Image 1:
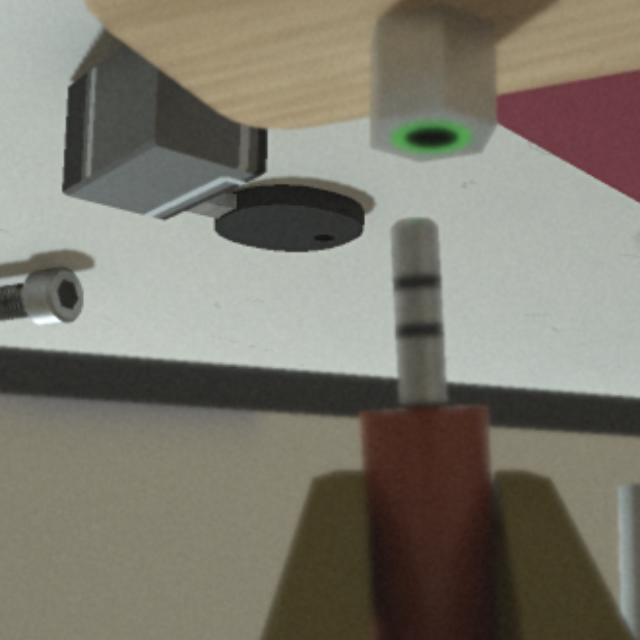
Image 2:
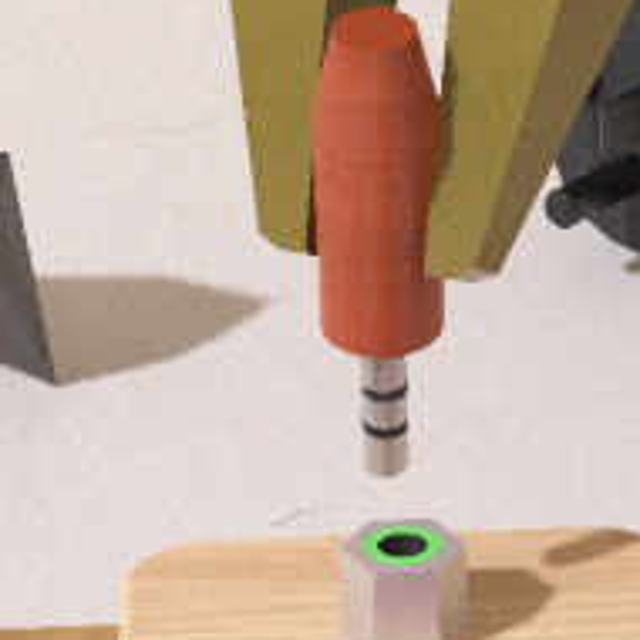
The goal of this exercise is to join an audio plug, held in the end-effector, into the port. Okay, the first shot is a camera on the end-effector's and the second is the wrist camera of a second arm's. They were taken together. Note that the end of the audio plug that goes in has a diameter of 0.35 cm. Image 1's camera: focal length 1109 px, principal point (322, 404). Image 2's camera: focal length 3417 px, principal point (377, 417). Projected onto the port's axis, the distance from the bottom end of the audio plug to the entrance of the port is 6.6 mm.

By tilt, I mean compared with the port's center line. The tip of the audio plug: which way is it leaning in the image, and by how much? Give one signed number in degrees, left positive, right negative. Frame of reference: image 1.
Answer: 3°
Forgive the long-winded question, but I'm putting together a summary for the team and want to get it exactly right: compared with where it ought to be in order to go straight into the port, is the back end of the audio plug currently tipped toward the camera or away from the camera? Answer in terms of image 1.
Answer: Away
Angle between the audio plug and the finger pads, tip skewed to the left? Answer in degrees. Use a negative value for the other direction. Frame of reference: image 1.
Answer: 3
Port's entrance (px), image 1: (431, 137)
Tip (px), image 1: (414, 220)
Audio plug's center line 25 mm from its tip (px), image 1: (431, 557)
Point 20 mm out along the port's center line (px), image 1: (430, 399)
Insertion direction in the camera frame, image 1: [0.02, -0.99, 0.16]
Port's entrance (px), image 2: (402, 545)
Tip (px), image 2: (386, 468)
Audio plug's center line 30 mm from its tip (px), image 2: (377, 143)
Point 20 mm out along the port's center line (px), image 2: (398, 315)
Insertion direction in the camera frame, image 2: [0.02, 0.89, 0.45]
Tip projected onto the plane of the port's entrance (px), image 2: (388, 542)
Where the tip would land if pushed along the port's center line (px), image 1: (414, 136)
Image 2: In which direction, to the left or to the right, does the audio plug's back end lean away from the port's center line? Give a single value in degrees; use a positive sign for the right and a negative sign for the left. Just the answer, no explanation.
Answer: 0
